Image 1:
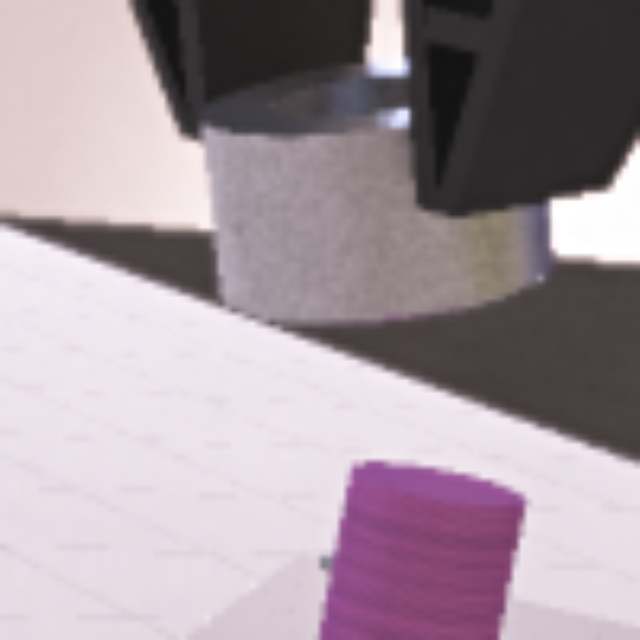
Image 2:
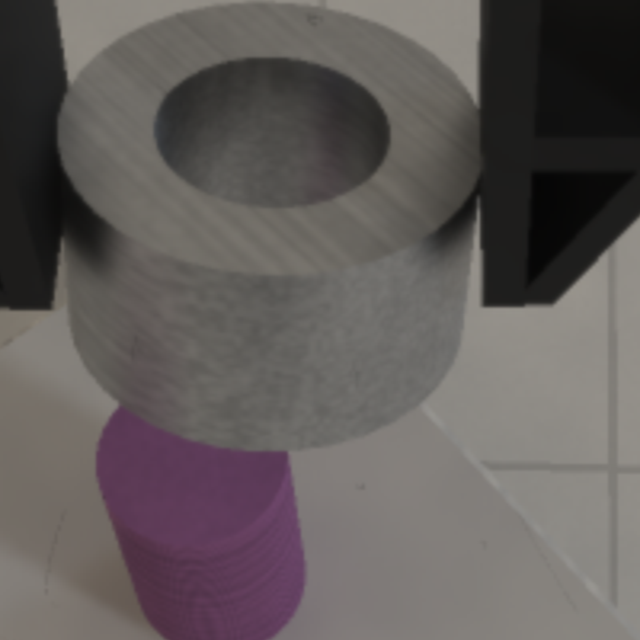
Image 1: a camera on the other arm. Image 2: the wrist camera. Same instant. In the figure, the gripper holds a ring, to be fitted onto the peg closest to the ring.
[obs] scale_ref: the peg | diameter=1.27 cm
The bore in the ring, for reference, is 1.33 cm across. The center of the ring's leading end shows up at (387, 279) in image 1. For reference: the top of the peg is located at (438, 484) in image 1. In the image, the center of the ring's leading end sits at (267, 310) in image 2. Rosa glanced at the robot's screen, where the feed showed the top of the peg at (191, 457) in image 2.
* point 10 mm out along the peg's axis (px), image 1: (464, 352)
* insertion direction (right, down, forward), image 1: [-0.13, 0.97, 0.20]
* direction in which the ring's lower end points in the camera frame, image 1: [0.18, 0.95, 0.24]
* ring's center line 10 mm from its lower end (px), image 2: (271, 184)
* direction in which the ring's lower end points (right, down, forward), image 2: [-0.07, 0.68, 0.73]
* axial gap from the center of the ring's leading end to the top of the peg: 14.0 mm
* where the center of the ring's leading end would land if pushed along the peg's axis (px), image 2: (283, 413)
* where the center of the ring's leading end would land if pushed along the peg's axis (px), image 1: (352, 462)
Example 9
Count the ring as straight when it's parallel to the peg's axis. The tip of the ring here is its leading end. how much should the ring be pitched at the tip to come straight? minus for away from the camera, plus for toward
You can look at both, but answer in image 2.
-16°
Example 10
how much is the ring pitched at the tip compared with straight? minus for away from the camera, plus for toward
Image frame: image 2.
+16°
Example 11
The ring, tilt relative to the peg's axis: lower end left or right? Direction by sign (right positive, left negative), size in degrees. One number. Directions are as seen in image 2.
-8
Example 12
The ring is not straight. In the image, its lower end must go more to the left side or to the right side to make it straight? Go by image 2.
right
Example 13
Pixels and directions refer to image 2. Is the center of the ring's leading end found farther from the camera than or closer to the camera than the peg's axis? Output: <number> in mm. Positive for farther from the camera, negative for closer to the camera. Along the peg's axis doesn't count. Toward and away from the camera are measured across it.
+1.9
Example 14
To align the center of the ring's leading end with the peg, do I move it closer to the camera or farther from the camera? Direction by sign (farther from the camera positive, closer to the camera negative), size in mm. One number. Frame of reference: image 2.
-1.9
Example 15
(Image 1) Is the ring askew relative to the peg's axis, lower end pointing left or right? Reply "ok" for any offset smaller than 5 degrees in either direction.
right
